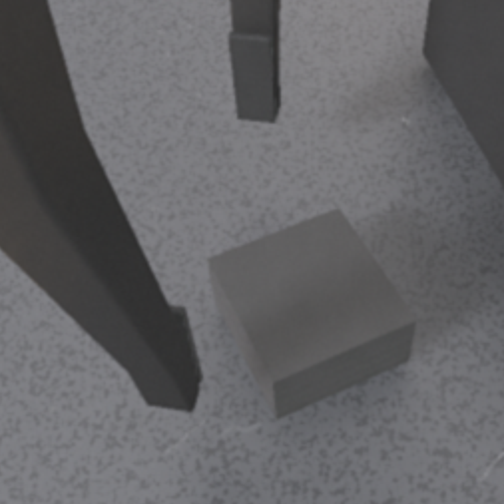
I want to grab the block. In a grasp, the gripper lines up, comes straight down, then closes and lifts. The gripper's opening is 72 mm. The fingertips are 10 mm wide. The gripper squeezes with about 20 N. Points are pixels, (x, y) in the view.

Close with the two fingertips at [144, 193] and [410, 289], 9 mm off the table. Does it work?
No
